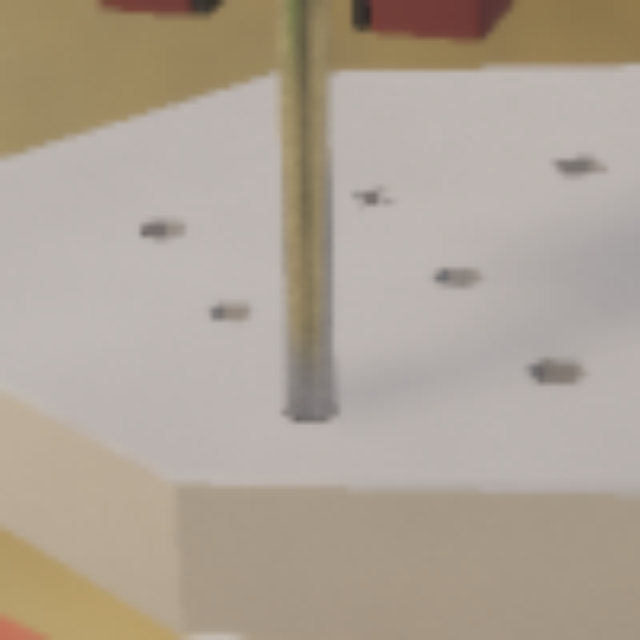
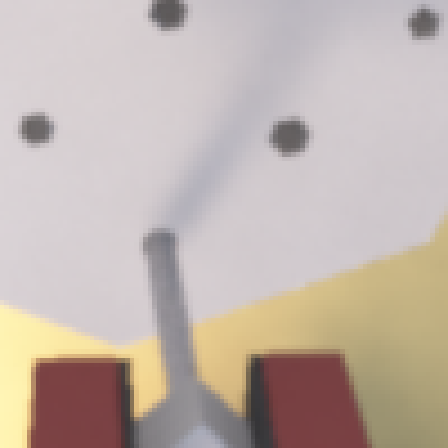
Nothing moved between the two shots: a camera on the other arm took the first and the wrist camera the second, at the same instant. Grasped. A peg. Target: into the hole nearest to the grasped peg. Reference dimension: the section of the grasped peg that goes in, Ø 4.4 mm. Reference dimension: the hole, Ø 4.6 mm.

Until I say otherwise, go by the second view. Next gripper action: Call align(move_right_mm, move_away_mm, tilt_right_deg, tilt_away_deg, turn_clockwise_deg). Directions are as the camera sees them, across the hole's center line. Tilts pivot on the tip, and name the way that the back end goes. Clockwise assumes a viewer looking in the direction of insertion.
align(0.0, 0.0, -1, 0, 0)
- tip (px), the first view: (310, 409)
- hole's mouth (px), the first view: (310, 410)
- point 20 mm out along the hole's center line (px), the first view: (304, 207)
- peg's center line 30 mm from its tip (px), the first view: (304, 98)
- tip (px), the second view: (160, 246)
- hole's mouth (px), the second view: (160, 245)
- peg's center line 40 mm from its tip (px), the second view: (187, 410)
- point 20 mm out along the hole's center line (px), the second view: (170, 320)
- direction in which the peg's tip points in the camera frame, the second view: [-0.01, -0.48, 0.88]
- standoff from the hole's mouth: 0 mm
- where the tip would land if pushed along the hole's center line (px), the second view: (160, 245)
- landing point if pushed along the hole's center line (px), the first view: (310, 410)
